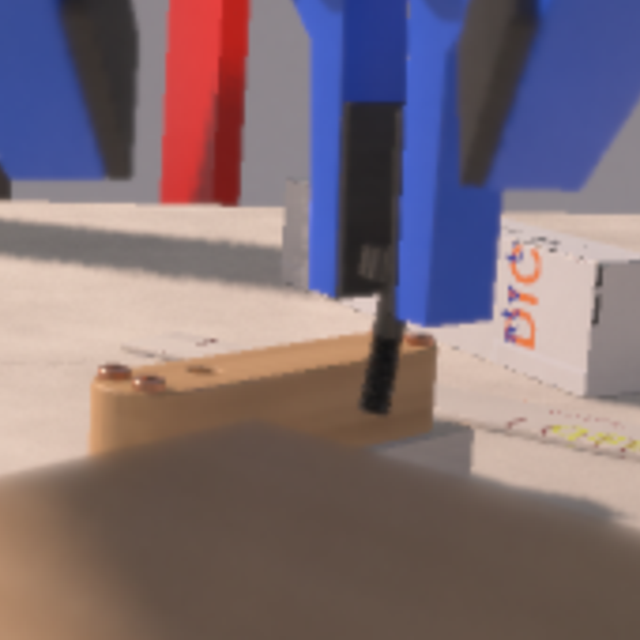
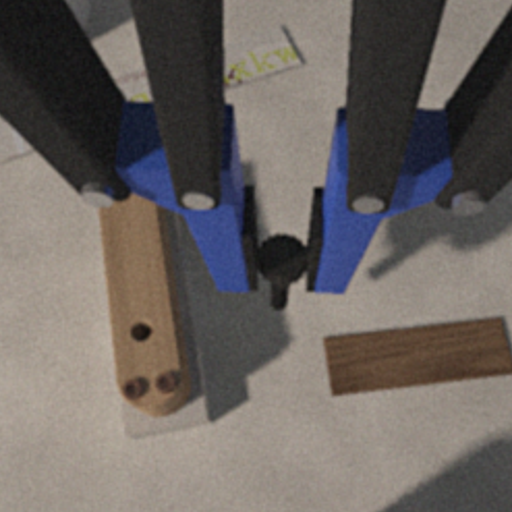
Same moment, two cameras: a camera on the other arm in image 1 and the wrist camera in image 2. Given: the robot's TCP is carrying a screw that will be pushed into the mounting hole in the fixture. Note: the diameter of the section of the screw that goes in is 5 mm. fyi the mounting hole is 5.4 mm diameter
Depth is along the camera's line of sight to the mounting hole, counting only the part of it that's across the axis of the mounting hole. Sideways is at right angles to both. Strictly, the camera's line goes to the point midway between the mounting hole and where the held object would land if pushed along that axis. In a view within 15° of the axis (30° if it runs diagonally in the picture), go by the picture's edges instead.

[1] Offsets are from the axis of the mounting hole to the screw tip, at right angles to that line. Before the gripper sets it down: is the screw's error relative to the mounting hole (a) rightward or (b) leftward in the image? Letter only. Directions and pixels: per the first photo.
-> a
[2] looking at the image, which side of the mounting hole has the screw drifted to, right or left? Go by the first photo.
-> right
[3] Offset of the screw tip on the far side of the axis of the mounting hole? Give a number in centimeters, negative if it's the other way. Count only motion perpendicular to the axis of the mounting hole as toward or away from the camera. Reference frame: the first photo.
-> -2.64
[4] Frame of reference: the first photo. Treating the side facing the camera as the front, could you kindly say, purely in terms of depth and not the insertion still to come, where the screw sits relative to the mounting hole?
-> In front of it
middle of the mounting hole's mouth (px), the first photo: (204, 370)
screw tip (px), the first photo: (373, 411)
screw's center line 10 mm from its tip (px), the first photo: (385, 345)
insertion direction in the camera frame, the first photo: [-0.06, 0.98, 0.16]
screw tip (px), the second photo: (278, 302)
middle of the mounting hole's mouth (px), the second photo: (141, 330)
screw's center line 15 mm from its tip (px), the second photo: (281, 274)
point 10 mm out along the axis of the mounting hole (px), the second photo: (132, 318)
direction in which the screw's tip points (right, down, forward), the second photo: [-0.06, 0.44, 0.90]
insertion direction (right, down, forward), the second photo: [-0.02, 0.33, 0.94]
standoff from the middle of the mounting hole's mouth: 0.15 cm
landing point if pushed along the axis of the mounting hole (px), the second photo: (278, 304)
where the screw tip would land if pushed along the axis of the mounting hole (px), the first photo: (372, 420)
